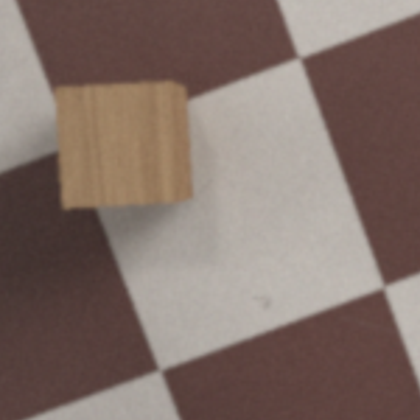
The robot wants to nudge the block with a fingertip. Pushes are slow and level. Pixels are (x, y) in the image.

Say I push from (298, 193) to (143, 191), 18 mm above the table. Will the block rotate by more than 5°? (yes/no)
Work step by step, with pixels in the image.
In the image, it goes mostly left.
The center of mass is at (127, 145).
The push's line passes below the center of mass.
Pushing left, below the center of mass, turns it clockwise.
Answer: yes
